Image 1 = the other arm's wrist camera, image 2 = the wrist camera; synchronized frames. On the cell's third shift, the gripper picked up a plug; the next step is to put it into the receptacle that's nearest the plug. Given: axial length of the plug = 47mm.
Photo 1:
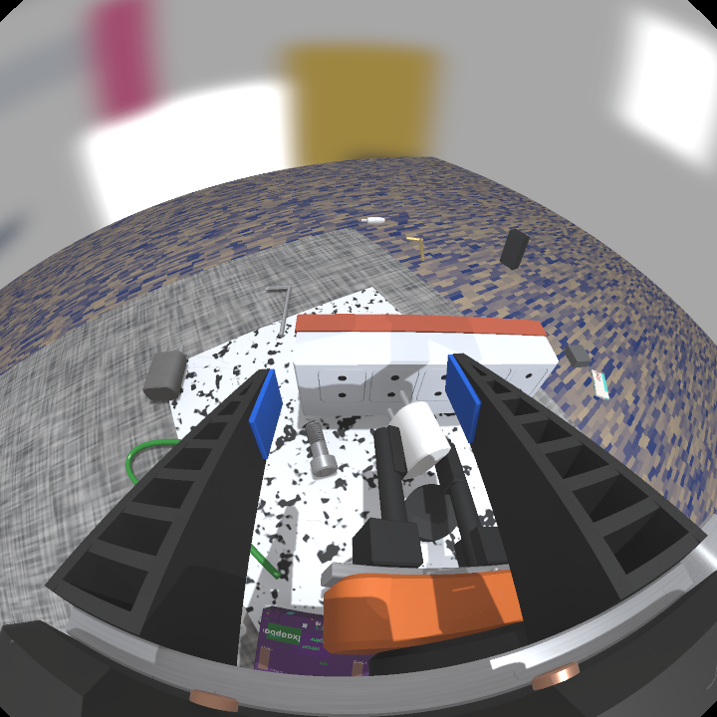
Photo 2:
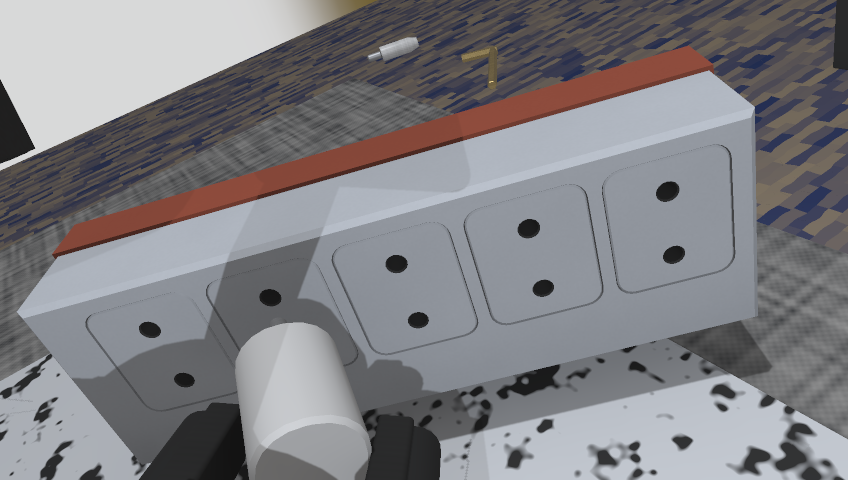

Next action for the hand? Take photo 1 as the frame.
Tilt the plug's tail end 16.5° left and 3.6° towards the camera, pivoting on its tip. Roll it 18.0° counterclockwise, as seen from its tail end. Shift the plug 1.0 mm towards the camera. Then slide it straight in.
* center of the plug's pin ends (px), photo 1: [394, 400]
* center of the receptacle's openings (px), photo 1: [393, 386]
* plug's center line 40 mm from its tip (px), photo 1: [420, 454]
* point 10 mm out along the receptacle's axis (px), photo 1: [394, 399]
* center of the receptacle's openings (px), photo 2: [285, 325]
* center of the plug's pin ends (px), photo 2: [281, 355]
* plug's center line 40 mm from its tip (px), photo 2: [309, 473]
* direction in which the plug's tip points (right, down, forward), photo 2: [-0.32, -0.44, 0.84]
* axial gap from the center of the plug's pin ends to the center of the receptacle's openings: 10.4 mm
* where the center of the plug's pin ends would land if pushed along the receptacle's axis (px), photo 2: [286, 328]
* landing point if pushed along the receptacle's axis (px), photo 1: [392, 387]
